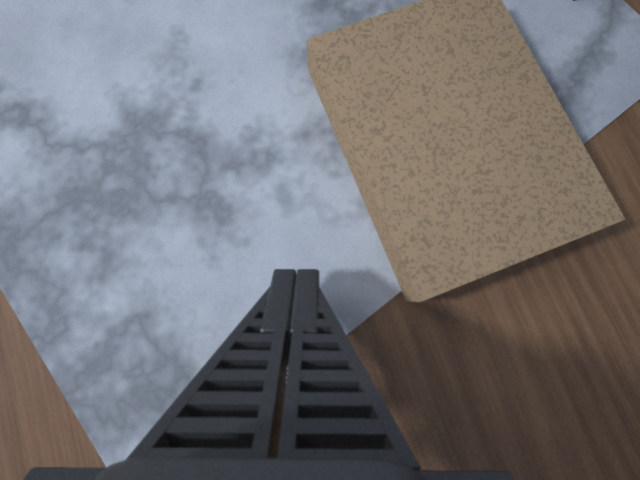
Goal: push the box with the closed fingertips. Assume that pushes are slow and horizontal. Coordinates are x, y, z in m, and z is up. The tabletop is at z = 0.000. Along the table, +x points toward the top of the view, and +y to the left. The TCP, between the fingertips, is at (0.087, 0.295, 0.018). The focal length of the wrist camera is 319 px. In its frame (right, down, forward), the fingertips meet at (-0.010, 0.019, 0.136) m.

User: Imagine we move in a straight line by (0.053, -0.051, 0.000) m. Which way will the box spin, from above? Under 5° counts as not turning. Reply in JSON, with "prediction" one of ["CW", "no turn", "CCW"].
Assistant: {"prediction": "no turn"}
